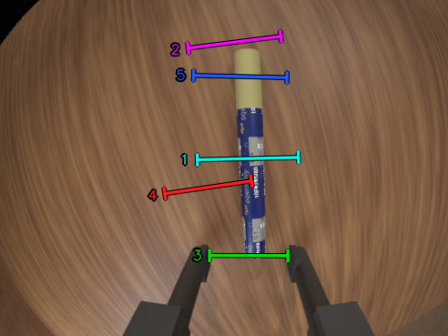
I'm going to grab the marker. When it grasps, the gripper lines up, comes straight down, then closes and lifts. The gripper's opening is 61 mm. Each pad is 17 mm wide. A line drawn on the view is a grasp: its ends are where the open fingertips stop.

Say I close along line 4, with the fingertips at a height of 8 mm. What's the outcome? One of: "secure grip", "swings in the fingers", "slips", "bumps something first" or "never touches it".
bumps something first
